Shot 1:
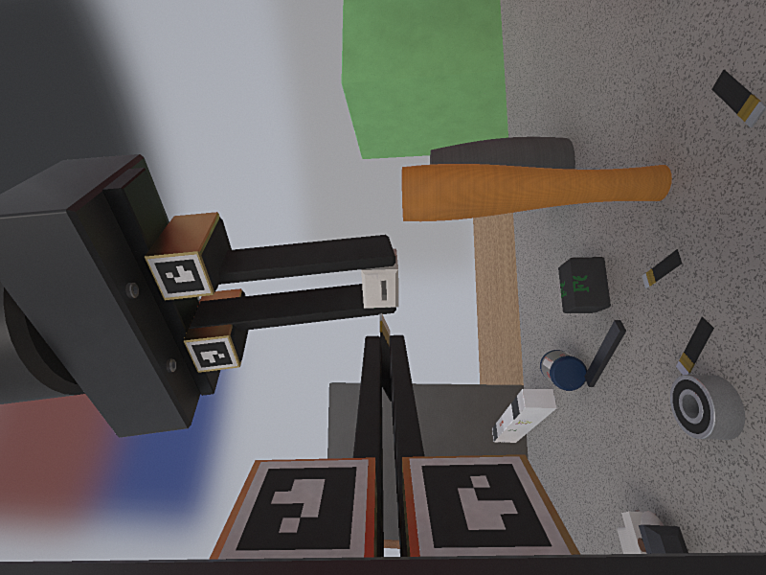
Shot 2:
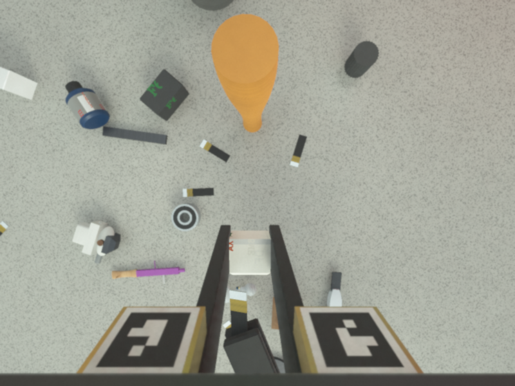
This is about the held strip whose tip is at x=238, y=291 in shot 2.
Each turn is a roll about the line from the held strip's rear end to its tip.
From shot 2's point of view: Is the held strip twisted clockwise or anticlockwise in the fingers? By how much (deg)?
19° clockwise
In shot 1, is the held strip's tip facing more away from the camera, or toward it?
Away
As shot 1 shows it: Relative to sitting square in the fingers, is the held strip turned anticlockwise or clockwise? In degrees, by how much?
19° anticlockwise
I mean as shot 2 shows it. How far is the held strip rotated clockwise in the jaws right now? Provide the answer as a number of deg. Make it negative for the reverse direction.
+19
